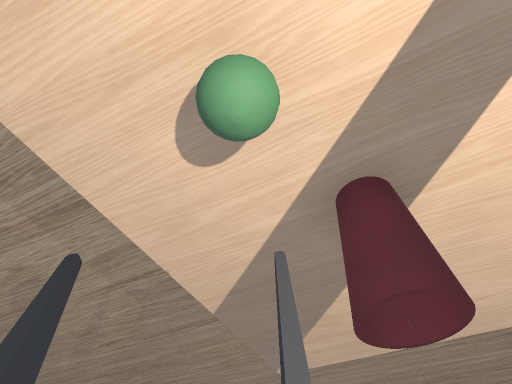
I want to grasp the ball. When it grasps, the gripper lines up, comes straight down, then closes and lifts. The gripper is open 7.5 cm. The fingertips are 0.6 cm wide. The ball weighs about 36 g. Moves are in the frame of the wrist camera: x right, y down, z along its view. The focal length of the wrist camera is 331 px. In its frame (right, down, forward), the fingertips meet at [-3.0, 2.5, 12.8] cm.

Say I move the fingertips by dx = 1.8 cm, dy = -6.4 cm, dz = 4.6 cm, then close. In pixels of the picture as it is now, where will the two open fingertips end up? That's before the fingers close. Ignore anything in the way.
[162, 118] and [304, 116]

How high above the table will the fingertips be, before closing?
4.7 cm

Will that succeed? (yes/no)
no

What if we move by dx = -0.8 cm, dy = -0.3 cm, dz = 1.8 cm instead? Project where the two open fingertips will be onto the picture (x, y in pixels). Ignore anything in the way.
[84, 242] and [255, 240]

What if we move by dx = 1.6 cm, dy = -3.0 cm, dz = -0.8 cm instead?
[113, 179] and [321, 176]

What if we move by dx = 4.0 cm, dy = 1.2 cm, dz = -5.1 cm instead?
[135, 351] and [460, 347]

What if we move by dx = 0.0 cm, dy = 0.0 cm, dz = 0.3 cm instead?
[84, 257] and [274, 255]

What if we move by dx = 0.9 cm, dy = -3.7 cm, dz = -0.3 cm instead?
[99, 162] and [297, 159]

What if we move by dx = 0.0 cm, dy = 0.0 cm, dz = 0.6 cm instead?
[88, 254] and [273, 252]
